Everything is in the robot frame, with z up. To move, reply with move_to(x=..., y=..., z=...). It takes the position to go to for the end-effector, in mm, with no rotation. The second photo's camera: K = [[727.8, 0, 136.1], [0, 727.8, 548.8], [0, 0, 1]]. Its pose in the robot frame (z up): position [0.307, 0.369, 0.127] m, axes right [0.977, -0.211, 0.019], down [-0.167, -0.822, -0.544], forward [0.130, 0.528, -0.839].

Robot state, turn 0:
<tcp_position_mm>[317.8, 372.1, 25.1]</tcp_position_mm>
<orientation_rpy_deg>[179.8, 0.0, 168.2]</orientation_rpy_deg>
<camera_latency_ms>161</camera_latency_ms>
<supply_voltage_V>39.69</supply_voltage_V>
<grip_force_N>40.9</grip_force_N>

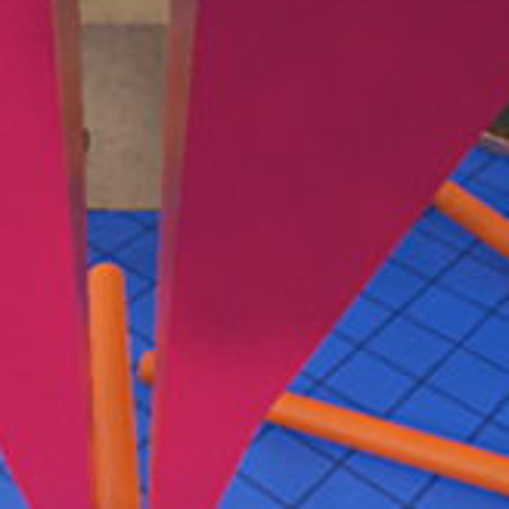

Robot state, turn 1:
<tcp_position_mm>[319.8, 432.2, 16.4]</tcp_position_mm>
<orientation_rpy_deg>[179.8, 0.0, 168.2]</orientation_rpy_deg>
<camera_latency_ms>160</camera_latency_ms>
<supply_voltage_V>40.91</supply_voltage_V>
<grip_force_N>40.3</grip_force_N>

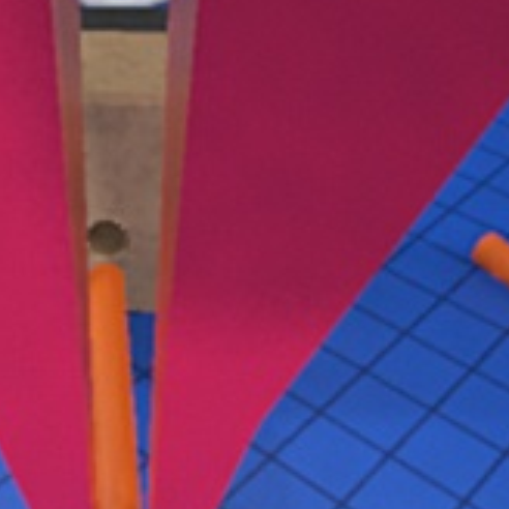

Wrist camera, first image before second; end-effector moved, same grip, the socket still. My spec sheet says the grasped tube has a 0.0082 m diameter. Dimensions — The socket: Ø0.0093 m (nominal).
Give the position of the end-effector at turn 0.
[317.8, 372.1, 25.1]
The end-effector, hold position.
move_to(x=319.8, y=432.2, z=16.4)
